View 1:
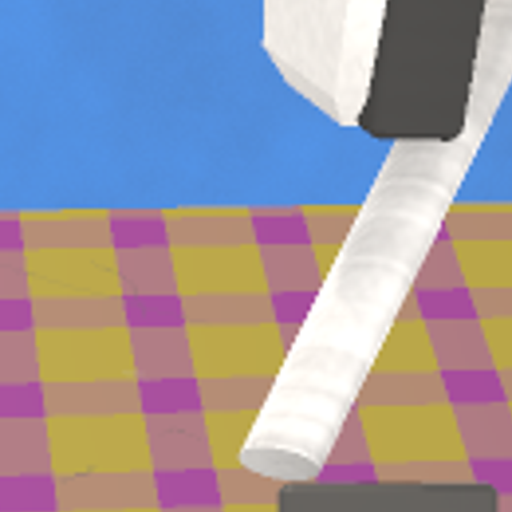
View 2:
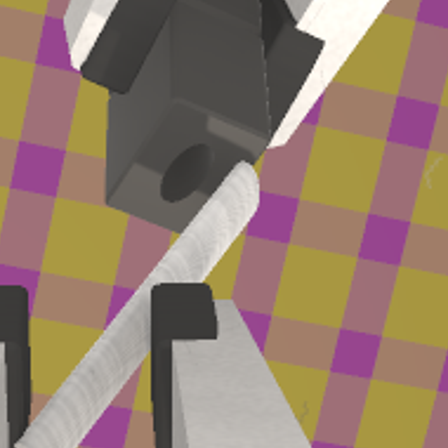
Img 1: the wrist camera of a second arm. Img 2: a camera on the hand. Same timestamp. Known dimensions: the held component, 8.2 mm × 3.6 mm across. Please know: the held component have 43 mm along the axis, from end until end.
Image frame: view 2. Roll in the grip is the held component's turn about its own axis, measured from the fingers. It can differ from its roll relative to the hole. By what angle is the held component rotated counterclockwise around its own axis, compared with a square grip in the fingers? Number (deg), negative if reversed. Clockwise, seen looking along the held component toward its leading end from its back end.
1

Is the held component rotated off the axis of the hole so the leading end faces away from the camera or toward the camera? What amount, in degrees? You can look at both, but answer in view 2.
toward, 1 degree

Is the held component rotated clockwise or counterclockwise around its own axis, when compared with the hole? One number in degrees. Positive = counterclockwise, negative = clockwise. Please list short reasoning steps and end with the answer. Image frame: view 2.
Across its leading end, its midline runs from (230, 184) to (259, 196)
Matched to the hole, that would run from (231, 180) to (257, 201)
So it's rolled about 27° counterclockwise
Answer: 27

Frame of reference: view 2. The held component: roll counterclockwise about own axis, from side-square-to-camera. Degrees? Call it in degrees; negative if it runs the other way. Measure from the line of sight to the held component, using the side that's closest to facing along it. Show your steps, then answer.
Across its leading end, its midline runs from (230, 184) to (259, 196)
Square to the camera, that would run from (231, 180) to (257, 200)
So it's rolled about 24° counterclockwise
Answer: 24

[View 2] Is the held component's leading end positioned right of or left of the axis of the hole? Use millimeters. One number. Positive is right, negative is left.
6.1

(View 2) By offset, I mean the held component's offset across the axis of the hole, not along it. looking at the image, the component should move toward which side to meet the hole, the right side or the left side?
the left side

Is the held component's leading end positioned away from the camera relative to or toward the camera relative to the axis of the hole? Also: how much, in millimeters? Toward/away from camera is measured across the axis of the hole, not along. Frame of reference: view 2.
away, 1.9 mm

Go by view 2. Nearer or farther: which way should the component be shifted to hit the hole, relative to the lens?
Nearer
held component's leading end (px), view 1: (278, 463)
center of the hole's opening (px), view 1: (389, 483)
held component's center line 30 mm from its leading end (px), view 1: (501, 11)
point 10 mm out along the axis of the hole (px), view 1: (389, 303)
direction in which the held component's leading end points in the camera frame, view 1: [-0.42, 0.89, -0.15]
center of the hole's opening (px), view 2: (186, 173)
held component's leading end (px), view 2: (244, 190)
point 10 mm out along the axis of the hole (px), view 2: (187, 237)
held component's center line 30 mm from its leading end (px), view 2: (97, 379)
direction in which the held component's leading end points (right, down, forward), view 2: [0.51, -0.66, 0.55]
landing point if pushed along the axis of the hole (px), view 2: (244, 184)
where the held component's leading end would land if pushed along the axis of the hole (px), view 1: (278, 483)
